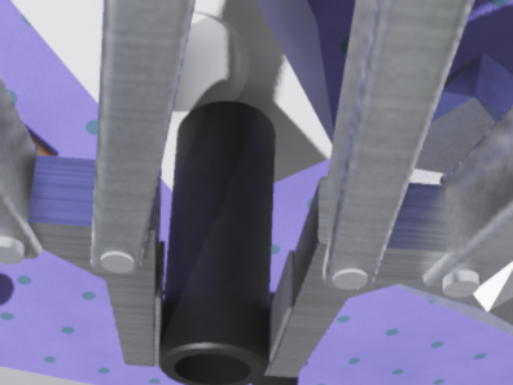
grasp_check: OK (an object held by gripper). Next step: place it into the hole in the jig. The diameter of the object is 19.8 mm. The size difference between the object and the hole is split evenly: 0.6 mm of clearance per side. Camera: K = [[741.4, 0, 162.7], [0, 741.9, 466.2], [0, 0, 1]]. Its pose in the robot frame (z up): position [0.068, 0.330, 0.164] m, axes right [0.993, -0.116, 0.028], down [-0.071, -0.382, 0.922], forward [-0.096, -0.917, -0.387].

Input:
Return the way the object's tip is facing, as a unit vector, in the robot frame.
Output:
[0.11, 0.10, -0.99]
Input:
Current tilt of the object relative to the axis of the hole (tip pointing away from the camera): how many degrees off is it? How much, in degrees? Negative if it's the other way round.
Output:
-6
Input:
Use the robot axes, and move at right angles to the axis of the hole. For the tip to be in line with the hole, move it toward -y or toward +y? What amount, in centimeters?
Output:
1.32 cm +y
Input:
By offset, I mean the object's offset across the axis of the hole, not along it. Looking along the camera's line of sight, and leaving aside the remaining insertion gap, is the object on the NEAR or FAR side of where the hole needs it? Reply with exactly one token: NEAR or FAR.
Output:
FAR
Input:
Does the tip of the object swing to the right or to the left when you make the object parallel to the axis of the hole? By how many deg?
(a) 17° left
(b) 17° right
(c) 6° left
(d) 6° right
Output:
c
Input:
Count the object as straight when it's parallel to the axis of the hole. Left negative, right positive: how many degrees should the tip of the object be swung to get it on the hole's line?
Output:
-6°
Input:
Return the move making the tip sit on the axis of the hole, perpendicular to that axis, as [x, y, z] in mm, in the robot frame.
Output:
[-7.0, 13.2, 0.0]
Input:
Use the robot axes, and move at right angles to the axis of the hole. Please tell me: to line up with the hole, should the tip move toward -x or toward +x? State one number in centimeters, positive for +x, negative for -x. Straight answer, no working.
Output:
-0.70
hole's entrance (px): (184, 71)
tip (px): (225, 137)
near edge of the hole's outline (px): (179, 19)
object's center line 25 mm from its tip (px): (219, 247)
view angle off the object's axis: 50°
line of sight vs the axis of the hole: 39°
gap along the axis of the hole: 0.36 cm
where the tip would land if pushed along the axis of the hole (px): (224, 124)
